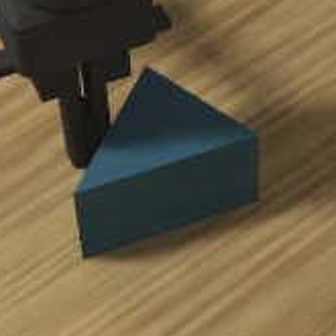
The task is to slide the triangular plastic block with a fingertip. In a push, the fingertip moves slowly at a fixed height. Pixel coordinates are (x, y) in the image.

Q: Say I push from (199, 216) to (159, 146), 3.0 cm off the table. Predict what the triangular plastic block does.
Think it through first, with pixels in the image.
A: In the image, it goes mostly up.
The center of mass is at (162, 163). Projected to the push's height, it's at (161, 151).
The push's line passes through the center of mass.
Pushing up, through the center of mass, slides it with almost no turn.
Answer: It slides along with almost no turn.
